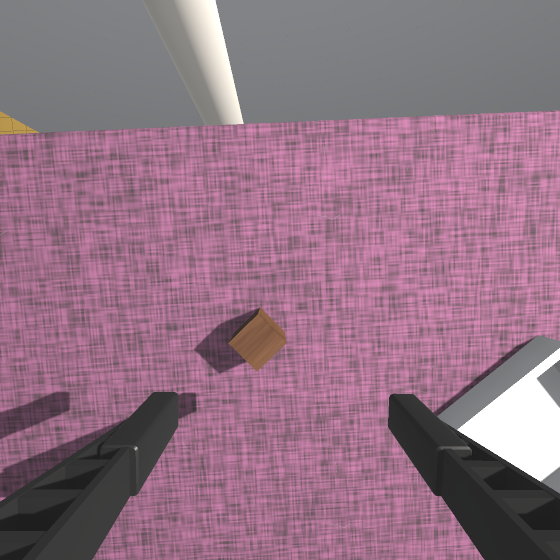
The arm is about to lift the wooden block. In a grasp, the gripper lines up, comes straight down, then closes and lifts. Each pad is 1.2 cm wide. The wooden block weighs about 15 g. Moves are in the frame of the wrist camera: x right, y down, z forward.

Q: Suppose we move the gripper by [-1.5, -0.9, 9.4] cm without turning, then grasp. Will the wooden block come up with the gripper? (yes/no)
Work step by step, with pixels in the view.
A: Open fingertips: [207, 336] and [317, 337]
Their height above the table: 1.4 cm
Way in: clear.
The fingers overlap it by 1.6 cm from their tips.
Width at the pads: 3.9 cm
Once gripped, the pads press on it head-on.
Weight: about 15 g
Center of mass: [258, 337], 0.0 cm horizontally from the middle of where it's gripped
The pads can hold that.
Answer: yes
